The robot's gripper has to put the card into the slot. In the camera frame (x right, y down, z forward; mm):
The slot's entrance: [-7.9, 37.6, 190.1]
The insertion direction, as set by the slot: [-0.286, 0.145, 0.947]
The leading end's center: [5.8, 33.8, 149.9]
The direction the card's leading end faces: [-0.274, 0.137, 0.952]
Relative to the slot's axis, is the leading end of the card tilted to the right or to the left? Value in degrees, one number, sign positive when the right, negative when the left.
1

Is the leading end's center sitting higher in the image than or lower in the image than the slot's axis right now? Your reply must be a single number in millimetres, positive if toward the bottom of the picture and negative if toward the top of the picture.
2.3

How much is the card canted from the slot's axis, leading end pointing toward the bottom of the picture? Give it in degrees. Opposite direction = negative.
0

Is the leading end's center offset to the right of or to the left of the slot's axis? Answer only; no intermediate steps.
right
